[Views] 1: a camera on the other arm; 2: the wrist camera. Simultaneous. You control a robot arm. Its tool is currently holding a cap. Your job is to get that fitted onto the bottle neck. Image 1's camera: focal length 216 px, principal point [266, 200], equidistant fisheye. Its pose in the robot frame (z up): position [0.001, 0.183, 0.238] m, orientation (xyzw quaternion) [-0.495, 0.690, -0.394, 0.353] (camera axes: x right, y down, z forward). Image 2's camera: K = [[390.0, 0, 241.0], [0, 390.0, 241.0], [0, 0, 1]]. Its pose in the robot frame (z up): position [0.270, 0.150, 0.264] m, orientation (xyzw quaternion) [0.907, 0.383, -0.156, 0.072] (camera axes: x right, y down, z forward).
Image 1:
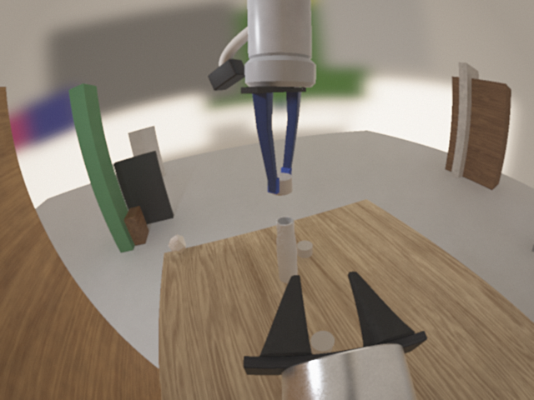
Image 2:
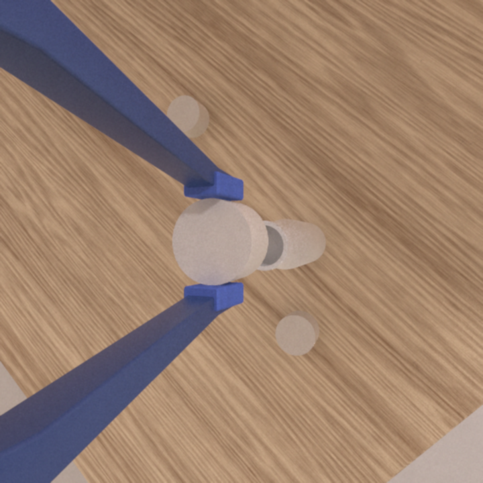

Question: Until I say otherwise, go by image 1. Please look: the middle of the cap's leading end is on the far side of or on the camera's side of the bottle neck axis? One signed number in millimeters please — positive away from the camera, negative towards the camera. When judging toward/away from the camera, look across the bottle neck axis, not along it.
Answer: -2.0

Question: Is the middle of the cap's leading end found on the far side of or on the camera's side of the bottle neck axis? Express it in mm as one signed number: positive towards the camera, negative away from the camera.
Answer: 2.0

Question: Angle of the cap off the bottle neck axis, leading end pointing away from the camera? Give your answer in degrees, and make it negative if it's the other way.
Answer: 0
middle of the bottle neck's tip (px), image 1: [284, 220]
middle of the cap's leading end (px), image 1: [281, 190]
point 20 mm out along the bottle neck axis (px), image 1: [284, 207]
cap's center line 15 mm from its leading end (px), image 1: [280, 179]
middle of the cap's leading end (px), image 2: [231, 240]
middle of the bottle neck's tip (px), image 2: [263, 245]
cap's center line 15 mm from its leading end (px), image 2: [214, 241]
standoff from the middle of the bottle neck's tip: 45.0 mm
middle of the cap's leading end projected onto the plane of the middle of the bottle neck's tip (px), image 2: [265, 239]
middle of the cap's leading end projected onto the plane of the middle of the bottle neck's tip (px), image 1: [283, 221]

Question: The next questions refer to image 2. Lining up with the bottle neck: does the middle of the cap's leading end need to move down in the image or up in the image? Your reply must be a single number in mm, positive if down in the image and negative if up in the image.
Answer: 2.7
